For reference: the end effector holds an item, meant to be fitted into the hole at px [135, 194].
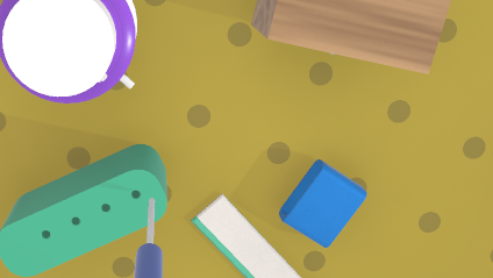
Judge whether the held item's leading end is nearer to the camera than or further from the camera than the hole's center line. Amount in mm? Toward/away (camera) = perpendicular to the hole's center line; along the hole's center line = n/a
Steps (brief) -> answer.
Tip at (152, 197), hole at (135, 194)
Gap along the axis ≈ 3.1 mm
Pushed straight in, it lands at (152, 194)
Its miss has a component of 1.5 px nearer to the camera
Scale that way ≈ 3.01 px/mm
Offset = 1.5 / 3.01 = 0.5 mm
Final answer: 0.5 mm nearer
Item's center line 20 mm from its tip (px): (150, 224)
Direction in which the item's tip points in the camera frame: [-0.04, -0.26, 0.97]
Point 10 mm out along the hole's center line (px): (134, 206)
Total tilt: 1°
